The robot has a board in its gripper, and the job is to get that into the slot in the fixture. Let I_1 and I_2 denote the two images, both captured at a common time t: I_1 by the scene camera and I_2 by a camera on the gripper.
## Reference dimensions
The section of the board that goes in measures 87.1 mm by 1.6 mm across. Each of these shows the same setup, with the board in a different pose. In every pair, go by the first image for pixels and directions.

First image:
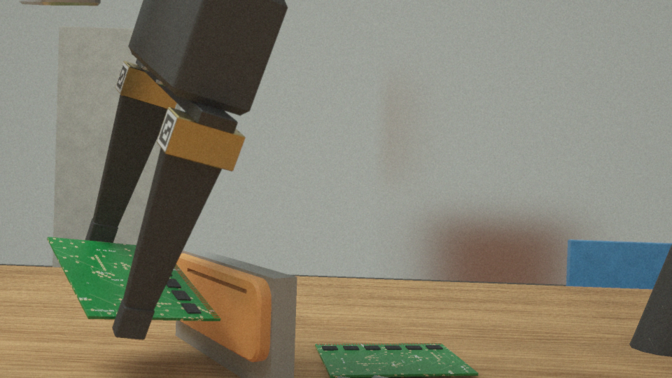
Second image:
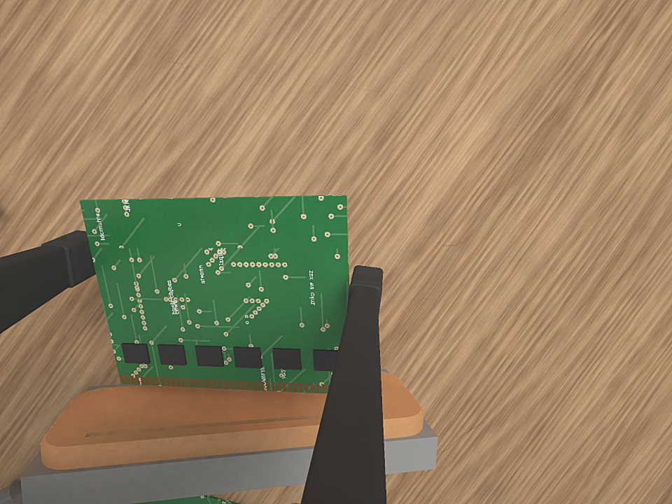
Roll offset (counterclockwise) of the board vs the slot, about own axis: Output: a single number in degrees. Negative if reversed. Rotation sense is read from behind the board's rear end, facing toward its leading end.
-19
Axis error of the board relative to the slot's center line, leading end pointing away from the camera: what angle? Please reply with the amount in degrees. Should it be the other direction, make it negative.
+7
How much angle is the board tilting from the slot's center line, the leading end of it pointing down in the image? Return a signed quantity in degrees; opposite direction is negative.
+6
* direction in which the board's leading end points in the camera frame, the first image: [0.76, 0.14, 0.63]
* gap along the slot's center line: 1.32 cm

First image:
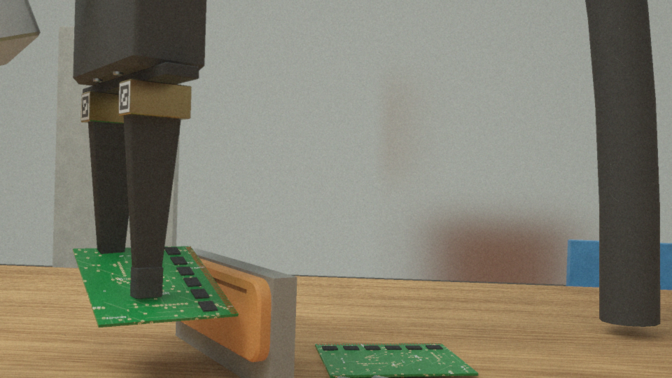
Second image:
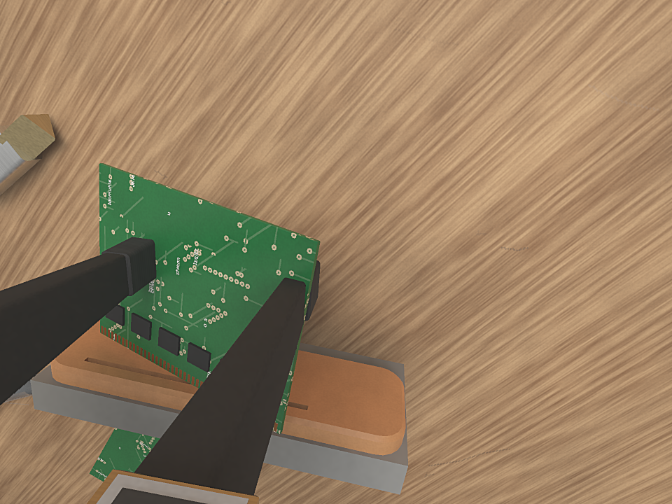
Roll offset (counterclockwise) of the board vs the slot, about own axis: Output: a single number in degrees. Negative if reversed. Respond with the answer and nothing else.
-18
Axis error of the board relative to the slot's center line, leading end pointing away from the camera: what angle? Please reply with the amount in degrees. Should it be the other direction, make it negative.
-3
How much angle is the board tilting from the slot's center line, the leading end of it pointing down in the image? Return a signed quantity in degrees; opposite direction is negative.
+1
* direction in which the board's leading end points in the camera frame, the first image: [0.86, 0.02, 0.50]
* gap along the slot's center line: 0.26 cm

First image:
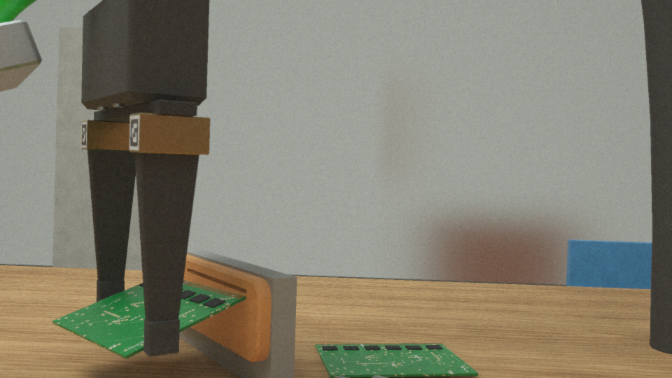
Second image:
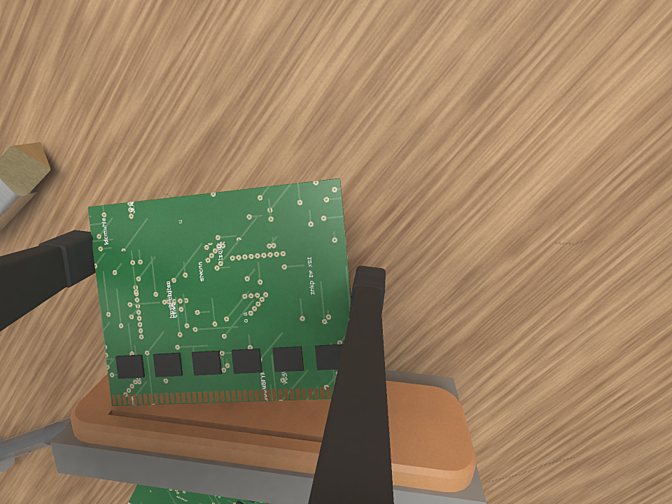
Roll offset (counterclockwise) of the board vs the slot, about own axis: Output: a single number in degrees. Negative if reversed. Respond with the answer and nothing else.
-2
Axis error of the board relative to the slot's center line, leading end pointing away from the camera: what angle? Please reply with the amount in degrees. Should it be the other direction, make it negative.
+8
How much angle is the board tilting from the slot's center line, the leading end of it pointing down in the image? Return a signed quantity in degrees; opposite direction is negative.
-19
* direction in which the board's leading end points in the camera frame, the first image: [0.70, -0.28, 0.66]
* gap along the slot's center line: 0.86 cm

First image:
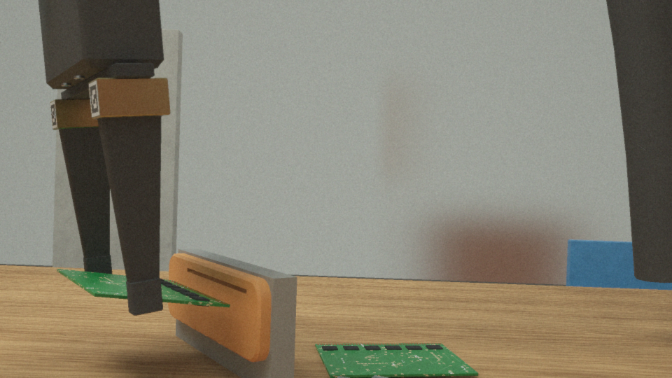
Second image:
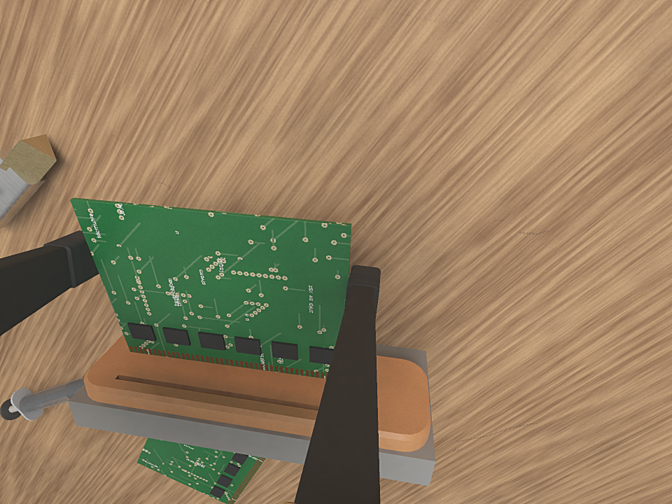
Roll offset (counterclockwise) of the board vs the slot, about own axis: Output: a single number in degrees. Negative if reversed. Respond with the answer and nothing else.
0
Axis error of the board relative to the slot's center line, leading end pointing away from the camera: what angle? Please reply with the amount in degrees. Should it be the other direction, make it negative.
+2
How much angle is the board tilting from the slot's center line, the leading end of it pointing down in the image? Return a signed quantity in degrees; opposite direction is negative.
+9
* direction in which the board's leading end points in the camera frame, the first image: [0.81, 0.17, 0.55]
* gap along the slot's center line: 0.82 cm
